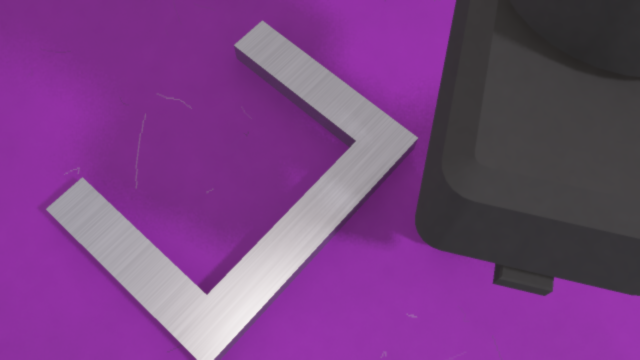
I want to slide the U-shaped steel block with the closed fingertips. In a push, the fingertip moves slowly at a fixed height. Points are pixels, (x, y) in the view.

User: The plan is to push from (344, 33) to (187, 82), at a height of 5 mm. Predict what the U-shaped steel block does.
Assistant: It slides, and turns counterclockwise by about 30° (seen from above).
